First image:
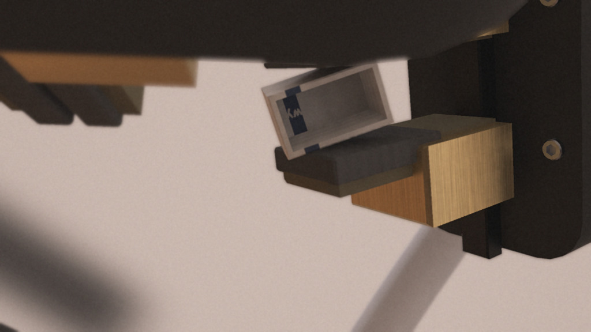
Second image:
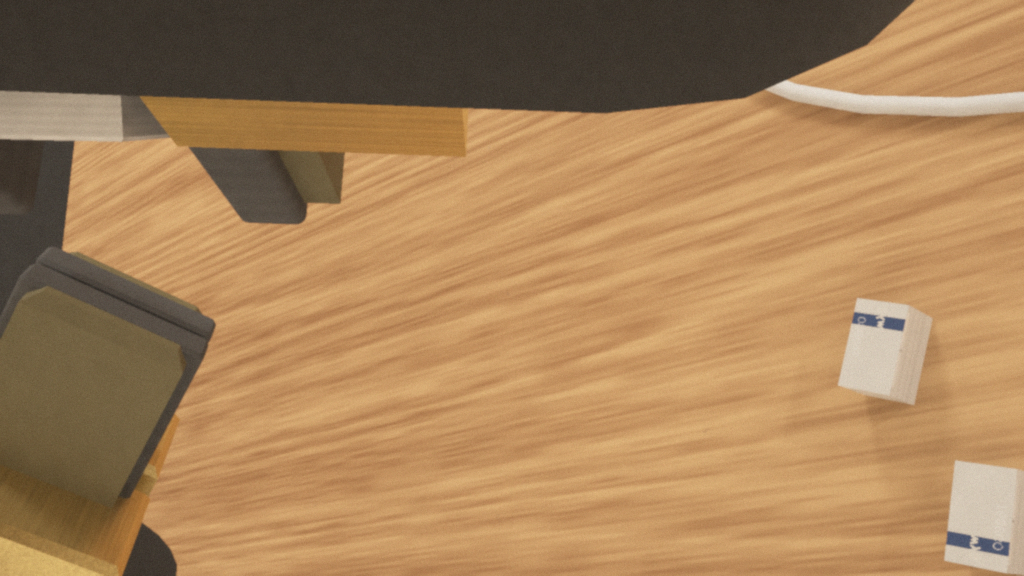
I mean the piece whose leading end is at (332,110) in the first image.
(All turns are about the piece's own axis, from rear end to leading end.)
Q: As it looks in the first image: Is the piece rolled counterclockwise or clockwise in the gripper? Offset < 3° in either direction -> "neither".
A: Counterclockwise
